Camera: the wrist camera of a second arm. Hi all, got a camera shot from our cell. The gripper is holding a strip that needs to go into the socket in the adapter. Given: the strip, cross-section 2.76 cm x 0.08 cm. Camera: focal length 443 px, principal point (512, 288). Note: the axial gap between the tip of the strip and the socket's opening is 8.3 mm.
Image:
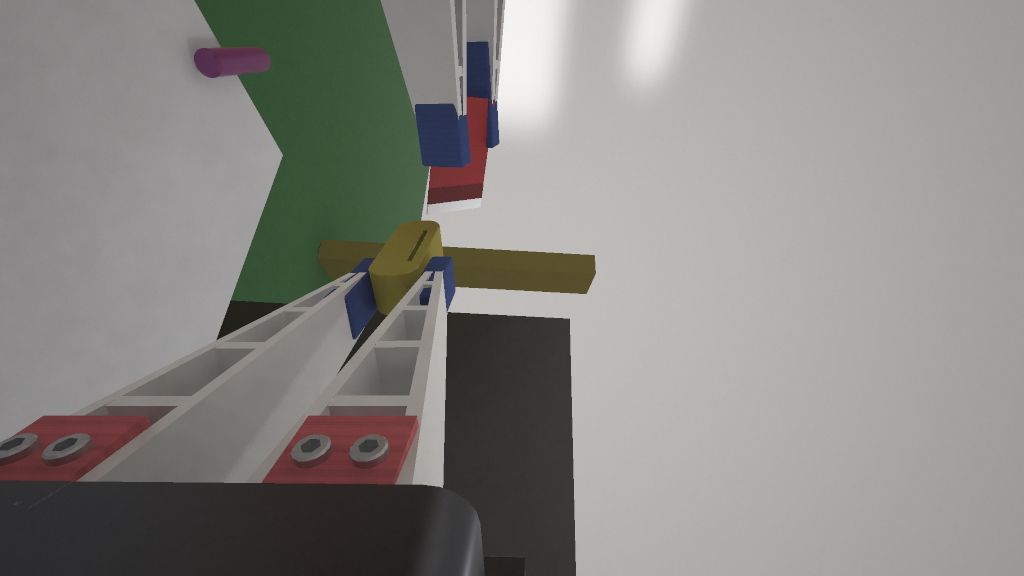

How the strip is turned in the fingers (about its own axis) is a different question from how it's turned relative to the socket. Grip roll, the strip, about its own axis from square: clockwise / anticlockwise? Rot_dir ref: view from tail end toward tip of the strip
Clockwise

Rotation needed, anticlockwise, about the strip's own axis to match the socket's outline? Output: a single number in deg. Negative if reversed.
39

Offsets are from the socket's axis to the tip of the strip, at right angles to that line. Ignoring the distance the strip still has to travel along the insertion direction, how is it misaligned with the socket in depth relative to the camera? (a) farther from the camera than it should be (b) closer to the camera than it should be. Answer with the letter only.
a

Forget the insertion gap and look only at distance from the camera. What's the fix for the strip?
Move it toward the camera.
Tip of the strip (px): (454, 210)
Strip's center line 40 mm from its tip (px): (466, 101)
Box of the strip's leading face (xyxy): [427, 206, 479, 215]
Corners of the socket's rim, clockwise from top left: (423, 229), (428, 229), (411, 260), (406, 260)
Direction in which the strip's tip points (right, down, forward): [-0.16, 0.88, 0.44]
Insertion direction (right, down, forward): [0.04, 0.87, 0.49]
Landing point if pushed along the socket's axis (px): (457, 230)
